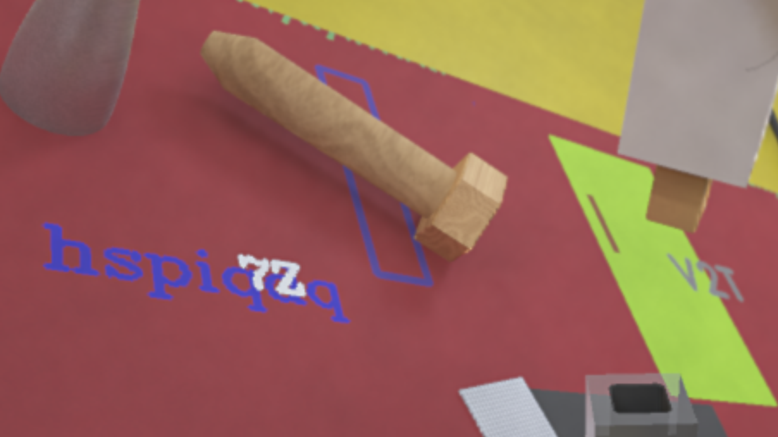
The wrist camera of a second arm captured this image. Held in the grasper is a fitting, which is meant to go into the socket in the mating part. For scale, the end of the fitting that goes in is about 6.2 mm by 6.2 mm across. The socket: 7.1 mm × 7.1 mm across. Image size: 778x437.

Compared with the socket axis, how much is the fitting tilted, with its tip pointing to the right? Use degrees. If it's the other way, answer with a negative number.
-8.2

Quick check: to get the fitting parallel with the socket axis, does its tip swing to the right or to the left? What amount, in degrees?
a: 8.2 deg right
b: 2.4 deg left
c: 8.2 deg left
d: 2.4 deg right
a

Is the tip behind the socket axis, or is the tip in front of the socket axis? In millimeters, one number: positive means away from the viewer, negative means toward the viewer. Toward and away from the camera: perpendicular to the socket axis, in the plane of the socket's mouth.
0.7

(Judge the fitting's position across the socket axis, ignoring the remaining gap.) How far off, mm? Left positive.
-3.3 mm

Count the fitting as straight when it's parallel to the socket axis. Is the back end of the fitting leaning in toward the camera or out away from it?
toward

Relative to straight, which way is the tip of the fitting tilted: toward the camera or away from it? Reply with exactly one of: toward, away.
away

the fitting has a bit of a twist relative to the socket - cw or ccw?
cw

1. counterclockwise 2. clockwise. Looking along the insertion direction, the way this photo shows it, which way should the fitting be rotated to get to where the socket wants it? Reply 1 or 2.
1
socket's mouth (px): [639, 398]
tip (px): [675, 213]
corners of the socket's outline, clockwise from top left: [610, 385], [661, 384], [670, 411], [615, 412]
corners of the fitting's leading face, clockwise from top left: [656, 193], [705, 207], [694, 234], [643, 220]
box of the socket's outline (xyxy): [610, 384, 670, 412]

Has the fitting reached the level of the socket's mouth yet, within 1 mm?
no
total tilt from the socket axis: 18.0 deg
